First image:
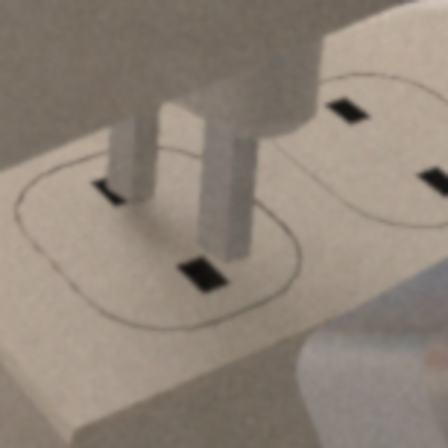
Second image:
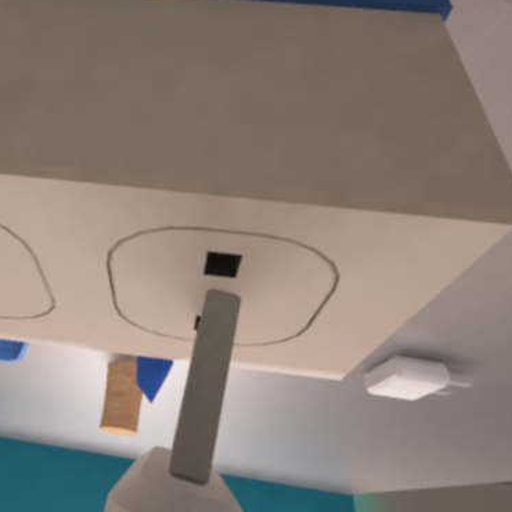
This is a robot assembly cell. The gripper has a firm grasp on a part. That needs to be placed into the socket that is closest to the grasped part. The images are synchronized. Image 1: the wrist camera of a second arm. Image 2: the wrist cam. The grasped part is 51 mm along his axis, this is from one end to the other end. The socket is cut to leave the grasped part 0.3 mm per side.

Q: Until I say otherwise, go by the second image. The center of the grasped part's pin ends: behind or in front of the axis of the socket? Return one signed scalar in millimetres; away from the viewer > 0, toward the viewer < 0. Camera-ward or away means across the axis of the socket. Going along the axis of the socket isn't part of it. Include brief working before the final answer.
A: The second image: tip at (215, 313), socket at (214, 298)
The first image: tip at (175, 223), socket at (157, 230)
Let g be the gap along the axis, d the offset away from the second image's camera, and s the offset to the right in the second image
s ≈ 0.3 mm
In the second image it looks 2.0 mm out along the axis: 0.92 g + 0.4 d = 2.0
In the first image it looks 2.2 mm across the axis (right is positive): -0.63 d - 0.77 s = 2.2
Solving: g = 3.9 mm, d = -3.9 mm
Final answer: -3.9
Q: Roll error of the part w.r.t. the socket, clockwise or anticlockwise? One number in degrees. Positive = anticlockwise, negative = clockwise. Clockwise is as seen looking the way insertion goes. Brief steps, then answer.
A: Across its tip, its midline runs from (201, 309) to (229, 316)
Matched to the socket, that would run from (201, 309) to (229, 316)
So it's rolled about 0°
Final answer: 0
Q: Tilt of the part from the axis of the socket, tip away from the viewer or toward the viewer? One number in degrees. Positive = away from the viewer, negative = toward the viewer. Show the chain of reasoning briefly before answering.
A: If it were straight, the part would be seen about 68° from end-on
It's seen about 79° from end-on
Its rear end leans 79 - 68 = 11° away from the viewer, so its tip points toward the viewer
Final answer: -11
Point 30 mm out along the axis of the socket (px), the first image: (168, 42)
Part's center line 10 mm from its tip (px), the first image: (179, 153)
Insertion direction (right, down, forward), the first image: [-0.09, 0.85, 0.52]
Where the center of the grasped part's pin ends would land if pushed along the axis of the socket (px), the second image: (216, 287)
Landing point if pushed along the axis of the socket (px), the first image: (173, 246)
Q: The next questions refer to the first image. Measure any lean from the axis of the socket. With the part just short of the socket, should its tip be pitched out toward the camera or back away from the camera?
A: Back away from the camera
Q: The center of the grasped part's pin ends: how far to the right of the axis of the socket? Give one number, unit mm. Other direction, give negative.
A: 2.3
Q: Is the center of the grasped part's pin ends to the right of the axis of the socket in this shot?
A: Yes
